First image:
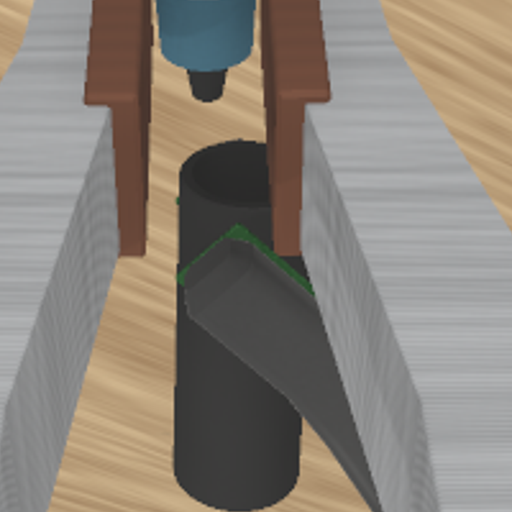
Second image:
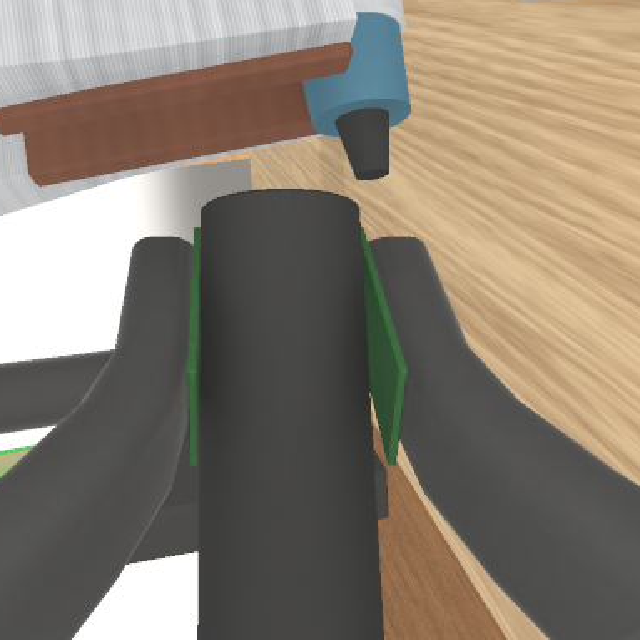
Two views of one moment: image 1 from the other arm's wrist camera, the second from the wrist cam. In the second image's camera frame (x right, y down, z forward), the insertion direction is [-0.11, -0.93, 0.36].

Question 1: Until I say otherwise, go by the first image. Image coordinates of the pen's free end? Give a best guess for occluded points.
[207, 93]
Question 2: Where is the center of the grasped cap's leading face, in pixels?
[248, 173]
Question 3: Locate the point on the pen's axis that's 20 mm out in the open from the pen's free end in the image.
[209, 223]
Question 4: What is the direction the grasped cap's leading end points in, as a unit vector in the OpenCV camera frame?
[0.02, -0.92, -0.39]
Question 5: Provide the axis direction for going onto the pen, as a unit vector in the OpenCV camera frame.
[-0.02, -0.87, -0.49]
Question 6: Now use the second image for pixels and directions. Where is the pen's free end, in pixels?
[372, 175]
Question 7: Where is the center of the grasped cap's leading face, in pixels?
[279, 208]
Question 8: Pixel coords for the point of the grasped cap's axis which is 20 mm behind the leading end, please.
[284, 412]
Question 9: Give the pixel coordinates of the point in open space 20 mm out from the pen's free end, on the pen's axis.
[406, 360]
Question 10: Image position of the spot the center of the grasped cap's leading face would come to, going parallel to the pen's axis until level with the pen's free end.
[274, 172]
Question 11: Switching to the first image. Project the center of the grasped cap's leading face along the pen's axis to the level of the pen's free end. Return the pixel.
[248, 145]
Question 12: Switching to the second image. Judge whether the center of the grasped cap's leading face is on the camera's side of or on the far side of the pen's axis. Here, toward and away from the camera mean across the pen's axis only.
camera's side
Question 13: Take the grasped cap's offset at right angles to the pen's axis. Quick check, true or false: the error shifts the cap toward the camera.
True
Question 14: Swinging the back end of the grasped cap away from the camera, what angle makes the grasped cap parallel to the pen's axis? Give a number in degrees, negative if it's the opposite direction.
-1
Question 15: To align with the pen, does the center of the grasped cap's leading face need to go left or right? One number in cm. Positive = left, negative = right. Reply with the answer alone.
-1.03
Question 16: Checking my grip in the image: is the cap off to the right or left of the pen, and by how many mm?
Left, 10.3 mm
